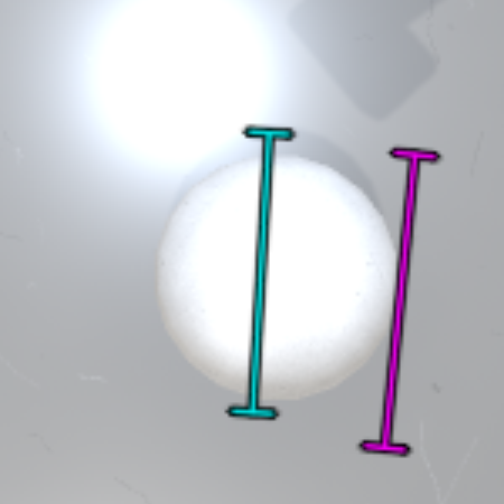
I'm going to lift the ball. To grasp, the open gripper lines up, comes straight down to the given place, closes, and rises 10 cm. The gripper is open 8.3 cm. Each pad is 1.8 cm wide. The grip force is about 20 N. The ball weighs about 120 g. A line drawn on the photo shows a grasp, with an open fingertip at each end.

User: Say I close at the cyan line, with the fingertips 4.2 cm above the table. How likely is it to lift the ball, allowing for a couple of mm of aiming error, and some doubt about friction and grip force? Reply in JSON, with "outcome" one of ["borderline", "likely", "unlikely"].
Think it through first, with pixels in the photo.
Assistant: Open fingertips: (252, 412) and (269, 133)
Way in: clear.
The fingers overlap it by 3.1 cm from their tips.
Width at the pads: 7.0 cm
Once gripped, the pads press on it about 10° from head-on.
Weight: about 120 g
Center of mass: (275, 275), 0.5 cm horizontally from the middle of where it's gripped
The pads can hold that.
Answer: {"outcome": "likely"}
